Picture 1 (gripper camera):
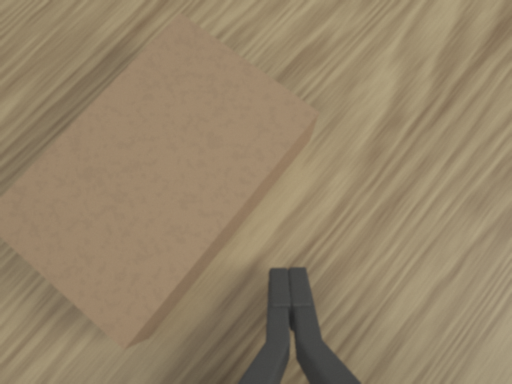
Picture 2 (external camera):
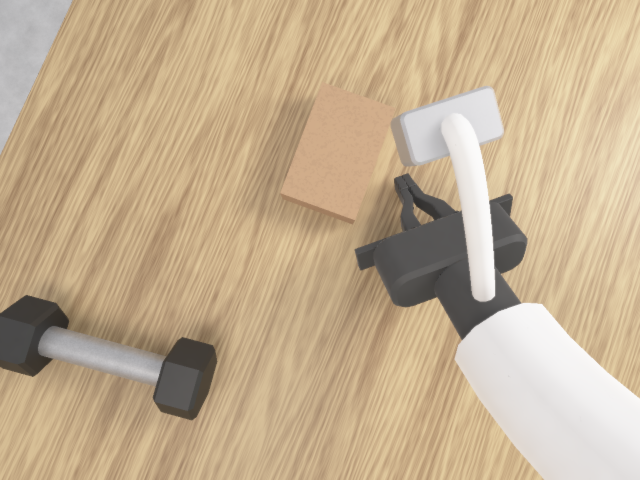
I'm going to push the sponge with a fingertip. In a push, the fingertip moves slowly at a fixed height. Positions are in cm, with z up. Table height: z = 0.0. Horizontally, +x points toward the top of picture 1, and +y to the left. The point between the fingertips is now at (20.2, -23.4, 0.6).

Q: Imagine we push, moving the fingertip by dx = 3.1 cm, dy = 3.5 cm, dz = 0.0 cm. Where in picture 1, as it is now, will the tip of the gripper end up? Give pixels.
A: (195, 199)

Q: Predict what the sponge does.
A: It slides along with almost no turn.
